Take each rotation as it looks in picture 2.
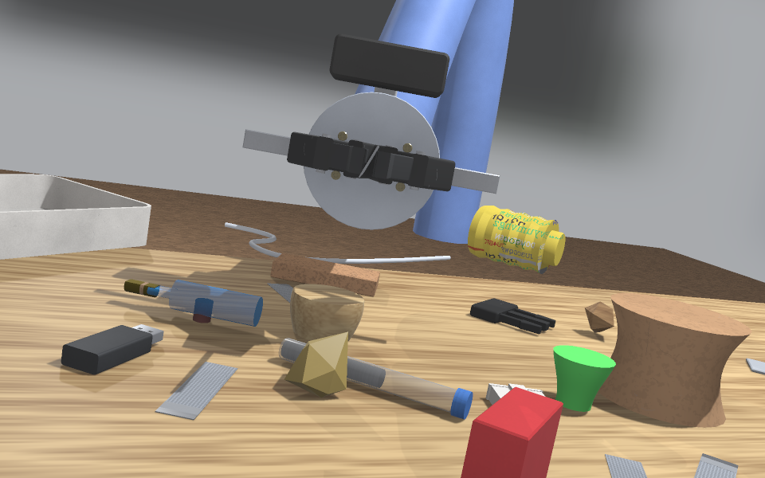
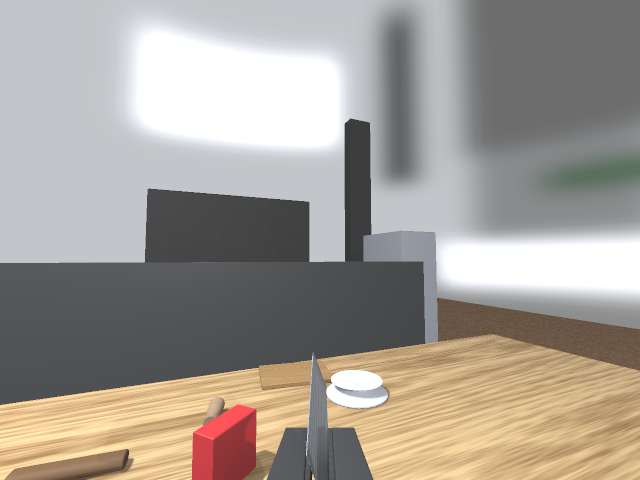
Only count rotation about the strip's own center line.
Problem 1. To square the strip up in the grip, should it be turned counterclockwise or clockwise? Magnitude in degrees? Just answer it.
Clockwise, 21°
